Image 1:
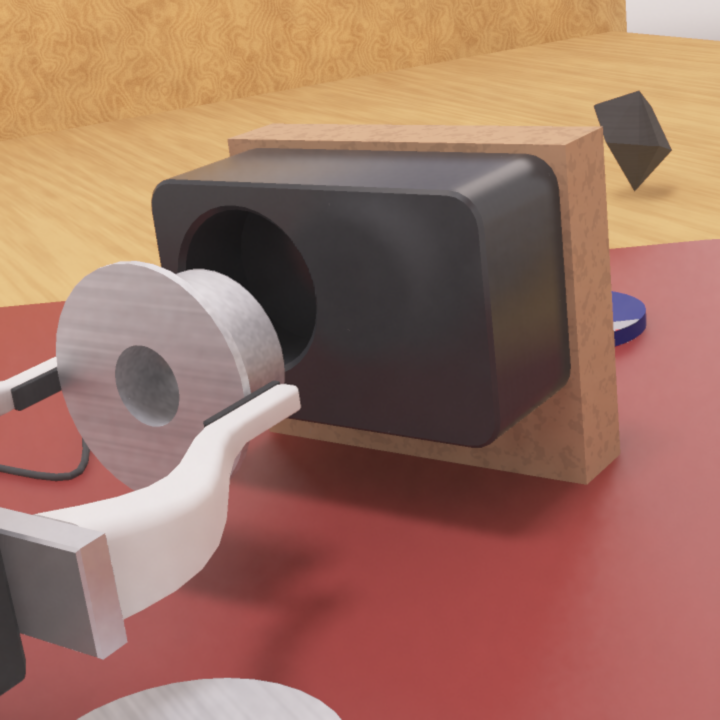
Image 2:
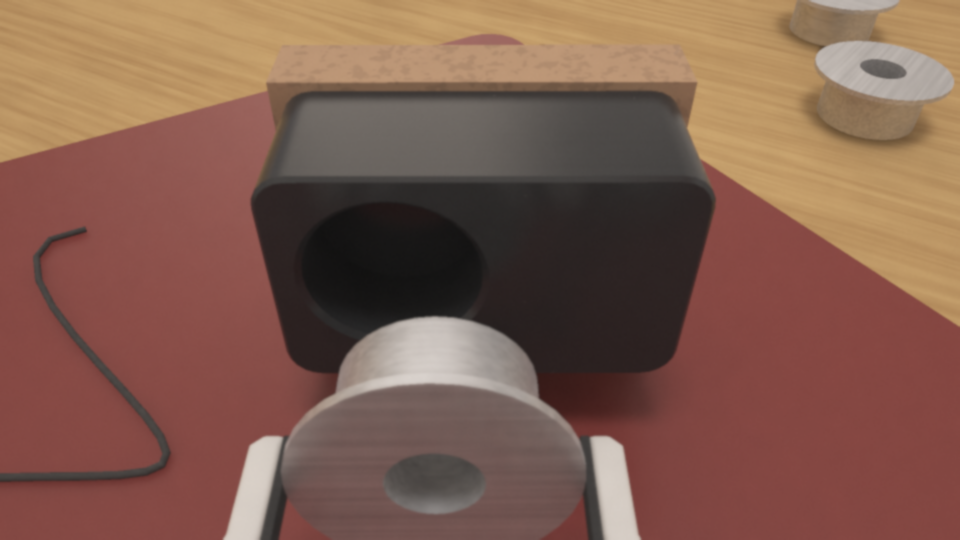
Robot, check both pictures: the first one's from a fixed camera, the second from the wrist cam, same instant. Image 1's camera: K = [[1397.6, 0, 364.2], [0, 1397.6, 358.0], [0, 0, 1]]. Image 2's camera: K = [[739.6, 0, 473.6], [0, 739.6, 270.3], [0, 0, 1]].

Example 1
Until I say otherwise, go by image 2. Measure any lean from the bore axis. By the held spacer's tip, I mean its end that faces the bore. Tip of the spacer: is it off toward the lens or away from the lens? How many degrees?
Away from the lens, 2°
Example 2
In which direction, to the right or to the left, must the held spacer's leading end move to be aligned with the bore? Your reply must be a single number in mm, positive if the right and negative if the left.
-10.5
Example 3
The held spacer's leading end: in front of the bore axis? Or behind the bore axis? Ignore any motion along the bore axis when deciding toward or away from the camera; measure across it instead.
Behind
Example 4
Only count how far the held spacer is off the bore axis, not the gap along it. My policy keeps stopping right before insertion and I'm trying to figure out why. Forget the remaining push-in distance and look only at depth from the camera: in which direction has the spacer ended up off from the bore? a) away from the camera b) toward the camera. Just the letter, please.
a
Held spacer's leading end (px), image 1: (213, 355)
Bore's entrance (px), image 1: (245, 292)
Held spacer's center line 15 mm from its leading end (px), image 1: (165, 377)
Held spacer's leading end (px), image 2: (438, 389)
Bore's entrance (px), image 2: (392, 280)
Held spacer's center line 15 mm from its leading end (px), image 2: (435, 457)
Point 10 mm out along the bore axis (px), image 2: (388, 314)
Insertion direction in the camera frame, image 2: [0.00, -0.67, 0.75]
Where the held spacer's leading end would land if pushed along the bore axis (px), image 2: (441, 298)
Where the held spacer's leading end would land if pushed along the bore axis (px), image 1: (284, 318)
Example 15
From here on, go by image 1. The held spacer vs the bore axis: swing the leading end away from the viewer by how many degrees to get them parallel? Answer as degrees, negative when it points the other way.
-1
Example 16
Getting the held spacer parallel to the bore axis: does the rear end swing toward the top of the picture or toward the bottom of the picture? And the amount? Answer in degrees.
Down, 2°
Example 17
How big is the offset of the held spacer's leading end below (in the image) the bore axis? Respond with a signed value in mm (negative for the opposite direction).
+9.1
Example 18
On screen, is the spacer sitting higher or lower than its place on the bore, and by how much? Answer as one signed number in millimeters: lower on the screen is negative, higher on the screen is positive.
-9.1 mm
